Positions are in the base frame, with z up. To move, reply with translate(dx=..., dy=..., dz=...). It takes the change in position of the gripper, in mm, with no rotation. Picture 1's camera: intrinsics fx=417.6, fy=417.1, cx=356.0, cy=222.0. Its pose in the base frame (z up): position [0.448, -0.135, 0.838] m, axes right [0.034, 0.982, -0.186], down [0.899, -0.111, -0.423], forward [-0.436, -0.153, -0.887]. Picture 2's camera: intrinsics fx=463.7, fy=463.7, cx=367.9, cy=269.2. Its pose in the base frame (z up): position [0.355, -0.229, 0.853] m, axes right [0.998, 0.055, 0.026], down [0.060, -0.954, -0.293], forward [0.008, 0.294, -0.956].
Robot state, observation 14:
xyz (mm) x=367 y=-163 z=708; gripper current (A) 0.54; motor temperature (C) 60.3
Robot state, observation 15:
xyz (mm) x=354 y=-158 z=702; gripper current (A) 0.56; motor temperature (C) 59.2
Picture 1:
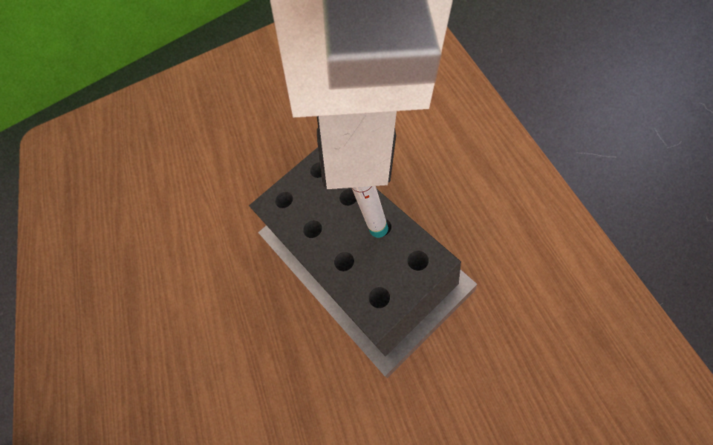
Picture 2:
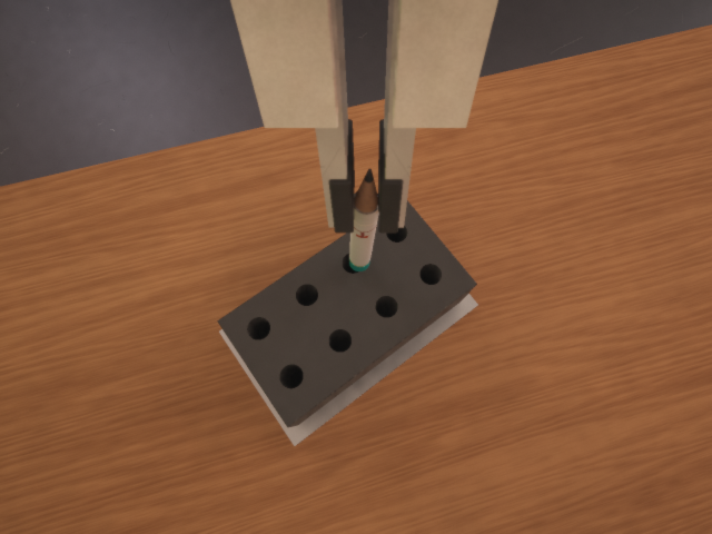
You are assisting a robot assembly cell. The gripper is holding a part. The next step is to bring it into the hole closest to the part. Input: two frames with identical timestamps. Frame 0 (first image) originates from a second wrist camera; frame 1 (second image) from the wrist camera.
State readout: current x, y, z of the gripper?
x=354 y=-158 z=702

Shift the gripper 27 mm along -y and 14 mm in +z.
translate(dx=0, dy=-27, dz=14)

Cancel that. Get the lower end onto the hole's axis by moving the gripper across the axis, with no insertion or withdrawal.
translate(dx=-3, dy=1, dz=0)

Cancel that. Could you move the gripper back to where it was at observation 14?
translate(dx=13, dy=-5, dz=6)
